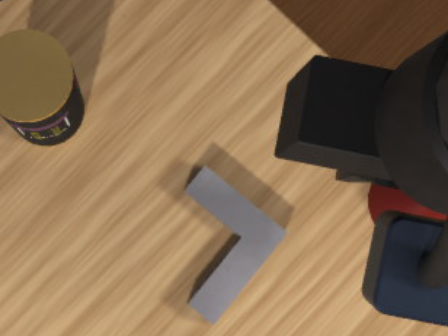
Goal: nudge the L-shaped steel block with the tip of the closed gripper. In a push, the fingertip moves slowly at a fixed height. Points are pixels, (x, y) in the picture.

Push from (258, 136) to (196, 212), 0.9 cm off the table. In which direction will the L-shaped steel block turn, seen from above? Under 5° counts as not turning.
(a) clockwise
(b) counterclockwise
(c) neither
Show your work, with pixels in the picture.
In the picture, it goes mostly down.
The center of mass is at (231, 242).
The push's line passes left of the center of mass.
Pushing down, left of the center of mass, turns it counterclockwise.
Answer: b
